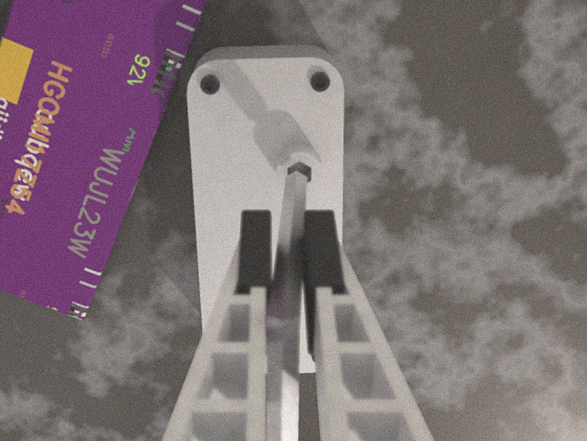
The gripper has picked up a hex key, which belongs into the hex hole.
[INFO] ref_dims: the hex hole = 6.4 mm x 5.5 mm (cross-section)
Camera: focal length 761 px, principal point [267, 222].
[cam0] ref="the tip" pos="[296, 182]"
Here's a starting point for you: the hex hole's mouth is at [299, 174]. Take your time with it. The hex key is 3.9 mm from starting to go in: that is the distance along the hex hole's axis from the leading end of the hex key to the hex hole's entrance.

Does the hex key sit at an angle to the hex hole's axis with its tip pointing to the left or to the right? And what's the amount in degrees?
right, 4 deg

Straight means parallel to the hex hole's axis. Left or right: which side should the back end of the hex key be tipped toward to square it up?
Right

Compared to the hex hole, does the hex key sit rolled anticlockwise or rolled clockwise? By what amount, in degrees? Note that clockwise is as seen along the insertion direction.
clockwise, 1 deg

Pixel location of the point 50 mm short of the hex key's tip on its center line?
[287, 282]

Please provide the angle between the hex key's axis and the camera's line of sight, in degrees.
19 deg

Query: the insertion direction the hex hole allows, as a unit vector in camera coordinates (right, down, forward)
[0.00, -0.38, 0.93]

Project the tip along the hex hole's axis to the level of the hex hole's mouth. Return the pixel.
[295, 176]
